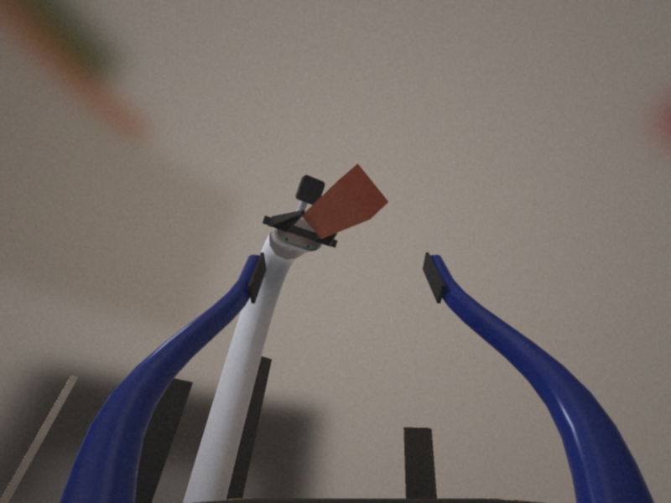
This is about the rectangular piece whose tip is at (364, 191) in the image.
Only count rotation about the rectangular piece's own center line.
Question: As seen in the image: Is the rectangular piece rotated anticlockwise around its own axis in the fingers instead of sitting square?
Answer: No
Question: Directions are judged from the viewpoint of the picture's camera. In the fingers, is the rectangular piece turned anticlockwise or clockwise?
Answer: Clockwise
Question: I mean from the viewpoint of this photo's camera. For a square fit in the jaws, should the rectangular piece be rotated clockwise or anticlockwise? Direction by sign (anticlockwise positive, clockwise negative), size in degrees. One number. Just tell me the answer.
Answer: 30
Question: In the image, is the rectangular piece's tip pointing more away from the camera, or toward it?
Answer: Toward
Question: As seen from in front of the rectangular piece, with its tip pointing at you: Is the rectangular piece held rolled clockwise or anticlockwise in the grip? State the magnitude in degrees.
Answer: Clockwise, 30 degrees
